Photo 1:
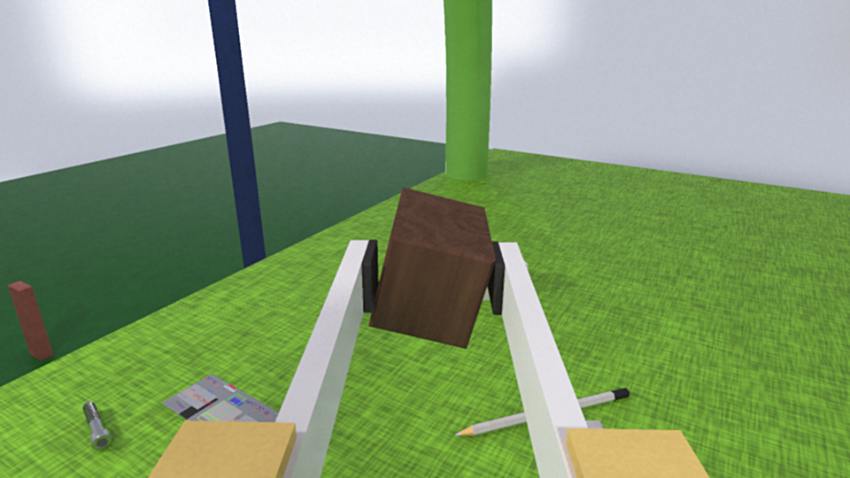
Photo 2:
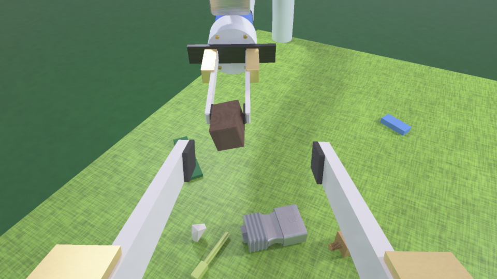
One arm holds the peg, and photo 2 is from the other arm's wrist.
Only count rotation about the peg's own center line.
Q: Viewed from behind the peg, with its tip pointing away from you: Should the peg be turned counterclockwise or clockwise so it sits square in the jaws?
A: Counterclockwise
